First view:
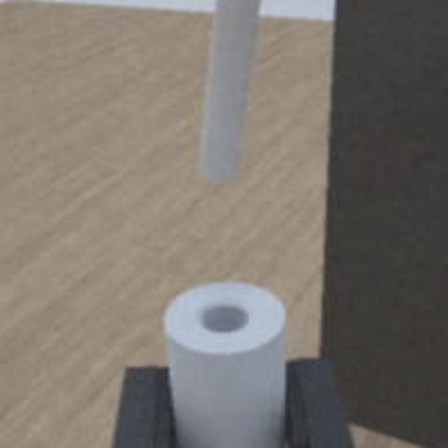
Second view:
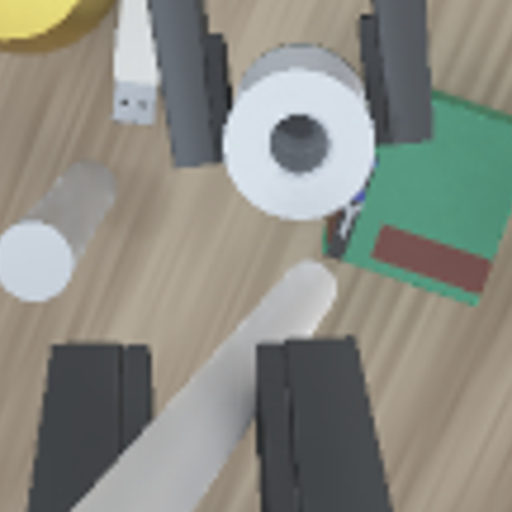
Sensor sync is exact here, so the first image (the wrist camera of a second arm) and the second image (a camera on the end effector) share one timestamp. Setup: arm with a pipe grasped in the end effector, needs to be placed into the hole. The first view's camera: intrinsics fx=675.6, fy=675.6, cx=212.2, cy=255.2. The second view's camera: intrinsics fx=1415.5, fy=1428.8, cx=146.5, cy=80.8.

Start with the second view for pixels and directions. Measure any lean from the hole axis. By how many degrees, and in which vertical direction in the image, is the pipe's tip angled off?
4° down
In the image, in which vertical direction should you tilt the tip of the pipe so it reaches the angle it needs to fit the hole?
Up
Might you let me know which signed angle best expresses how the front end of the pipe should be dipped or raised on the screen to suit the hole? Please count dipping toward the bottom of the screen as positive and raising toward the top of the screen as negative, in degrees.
-4°
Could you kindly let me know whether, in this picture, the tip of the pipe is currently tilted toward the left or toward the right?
The tip is tilted toward the right.
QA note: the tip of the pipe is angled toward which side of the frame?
Right
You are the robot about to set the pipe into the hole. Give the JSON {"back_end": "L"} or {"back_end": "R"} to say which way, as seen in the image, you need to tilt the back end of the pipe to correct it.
{"back_end": "R"}
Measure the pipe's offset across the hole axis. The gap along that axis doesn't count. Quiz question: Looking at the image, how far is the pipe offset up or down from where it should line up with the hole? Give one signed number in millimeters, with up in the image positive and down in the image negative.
-13.4 mm
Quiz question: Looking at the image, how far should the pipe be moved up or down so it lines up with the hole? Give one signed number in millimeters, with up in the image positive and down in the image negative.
+13.4 mm
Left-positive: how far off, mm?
-1.7 mm
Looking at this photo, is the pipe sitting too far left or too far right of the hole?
It's sitting too far right.
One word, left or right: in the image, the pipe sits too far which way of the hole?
right
